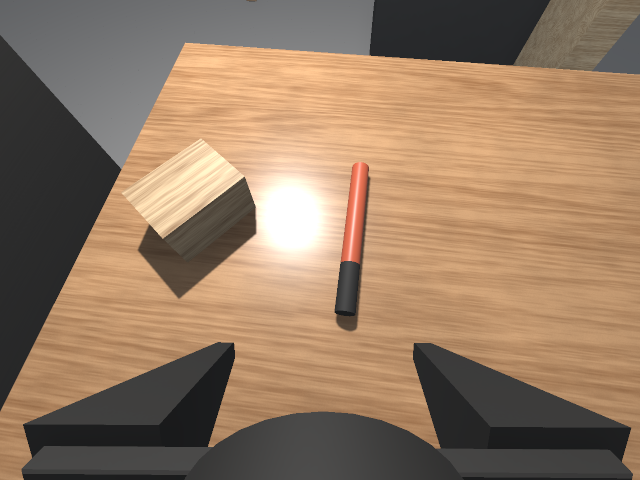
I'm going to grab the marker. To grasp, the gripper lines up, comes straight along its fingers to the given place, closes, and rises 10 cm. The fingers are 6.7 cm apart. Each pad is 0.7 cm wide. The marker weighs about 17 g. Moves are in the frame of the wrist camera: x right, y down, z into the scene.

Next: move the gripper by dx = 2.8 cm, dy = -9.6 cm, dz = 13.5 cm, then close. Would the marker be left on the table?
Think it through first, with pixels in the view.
Open fingertips: (314, 172) and (397, 171)
Their height above the table: 4.4 cm
Way in: clear.
Between the pads: nothing. They close 3.4 cm short of it.
Answer: Yes.

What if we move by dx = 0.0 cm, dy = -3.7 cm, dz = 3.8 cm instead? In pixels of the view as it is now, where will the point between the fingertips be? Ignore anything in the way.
(322, 247)

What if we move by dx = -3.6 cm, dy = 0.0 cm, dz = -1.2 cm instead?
(218, 361)
